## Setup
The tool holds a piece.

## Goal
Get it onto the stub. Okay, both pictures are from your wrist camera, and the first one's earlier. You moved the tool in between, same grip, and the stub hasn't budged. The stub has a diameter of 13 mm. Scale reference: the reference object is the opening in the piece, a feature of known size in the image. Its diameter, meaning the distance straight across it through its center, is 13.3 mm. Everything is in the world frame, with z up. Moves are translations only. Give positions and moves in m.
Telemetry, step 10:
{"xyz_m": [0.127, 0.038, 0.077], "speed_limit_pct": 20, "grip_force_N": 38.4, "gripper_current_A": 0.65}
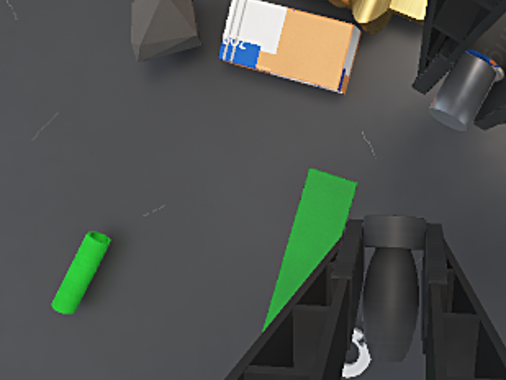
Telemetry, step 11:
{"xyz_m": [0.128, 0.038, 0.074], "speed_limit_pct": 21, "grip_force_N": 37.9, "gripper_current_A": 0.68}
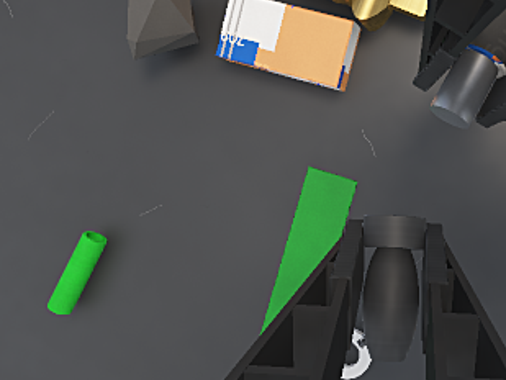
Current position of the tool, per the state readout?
[0.128, 0.038, 0.074]
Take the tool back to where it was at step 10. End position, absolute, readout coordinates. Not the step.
[0.127, 0.038, 0.077]
